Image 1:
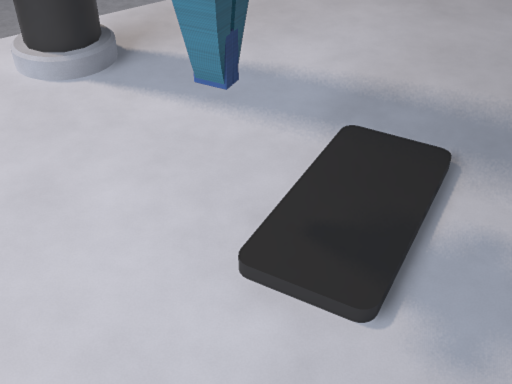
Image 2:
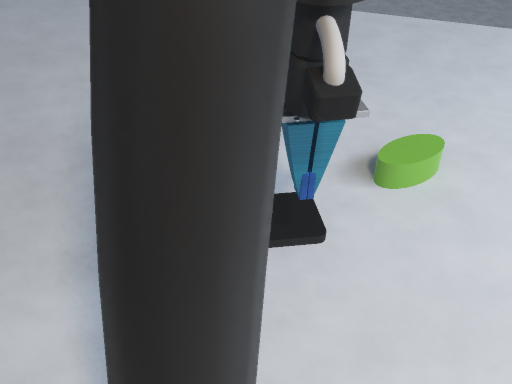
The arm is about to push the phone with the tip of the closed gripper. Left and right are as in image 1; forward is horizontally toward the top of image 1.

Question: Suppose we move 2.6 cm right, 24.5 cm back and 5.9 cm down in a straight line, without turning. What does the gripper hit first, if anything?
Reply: The oval block
